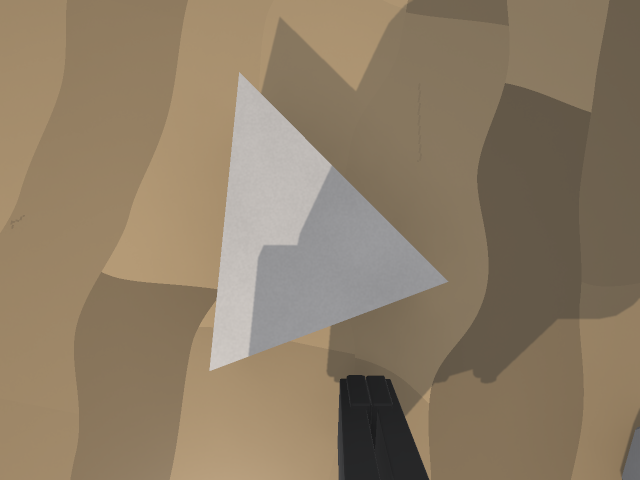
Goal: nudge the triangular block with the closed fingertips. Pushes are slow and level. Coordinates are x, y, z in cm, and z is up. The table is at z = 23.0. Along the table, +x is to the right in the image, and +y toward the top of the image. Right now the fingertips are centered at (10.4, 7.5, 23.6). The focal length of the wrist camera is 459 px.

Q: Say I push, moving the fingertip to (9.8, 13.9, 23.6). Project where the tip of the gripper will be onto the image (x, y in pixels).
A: (343, 211)

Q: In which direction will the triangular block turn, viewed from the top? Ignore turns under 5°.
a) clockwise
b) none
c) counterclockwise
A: c

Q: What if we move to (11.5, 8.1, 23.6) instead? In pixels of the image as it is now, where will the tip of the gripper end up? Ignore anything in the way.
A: (397, 392)
